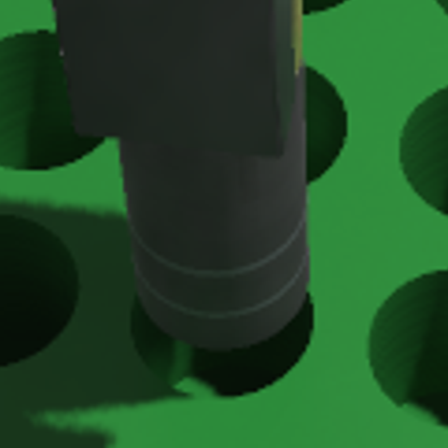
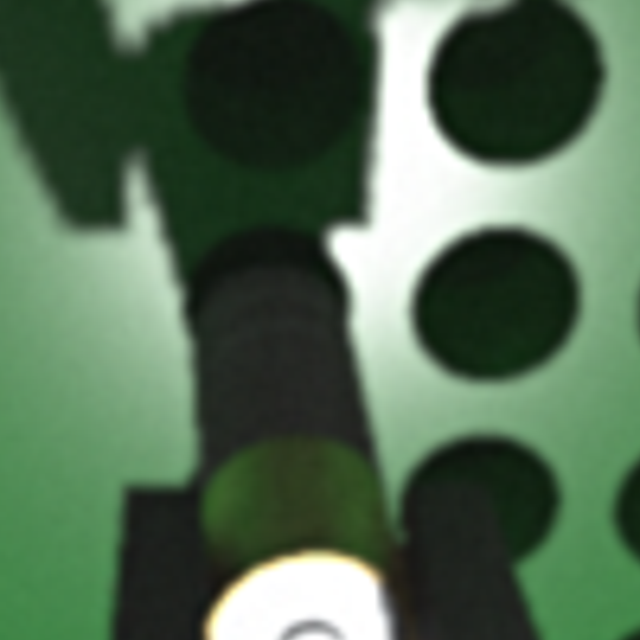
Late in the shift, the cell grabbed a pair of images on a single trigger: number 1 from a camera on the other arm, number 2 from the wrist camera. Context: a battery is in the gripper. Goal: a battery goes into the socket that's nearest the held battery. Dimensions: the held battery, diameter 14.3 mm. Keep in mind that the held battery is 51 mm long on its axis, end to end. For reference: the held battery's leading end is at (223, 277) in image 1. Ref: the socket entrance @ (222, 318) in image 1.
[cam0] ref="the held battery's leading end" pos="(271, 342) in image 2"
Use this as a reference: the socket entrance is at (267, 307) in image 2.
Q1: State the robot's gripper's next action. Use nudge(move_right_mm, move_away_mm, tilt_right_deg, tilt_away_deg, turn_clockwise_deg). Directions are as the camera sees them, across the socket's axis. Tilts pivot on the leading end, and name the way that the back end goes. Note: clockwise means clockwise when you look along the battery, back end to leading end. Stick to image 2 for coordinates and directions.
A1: nudge(0.0, -0.4, 0, 0, 0)
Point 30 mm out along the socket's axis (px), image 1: (205, 117)
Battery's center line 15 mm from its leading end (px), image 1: (214, 177)
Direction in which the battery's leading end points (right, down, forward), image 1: [0.02, 0.57, 0.82]
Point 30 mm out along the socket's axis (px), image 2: (287, 463)
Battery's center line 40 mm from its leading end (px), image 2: (302, 576)
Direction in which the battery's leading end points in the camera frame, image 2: [0.00, -0.53, 0.85]
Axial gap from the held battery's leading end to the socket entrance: 6.7 mm
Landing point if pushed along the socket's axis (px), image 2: (267, 311)
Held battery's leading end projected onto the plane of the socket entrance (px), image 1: (226, 318)
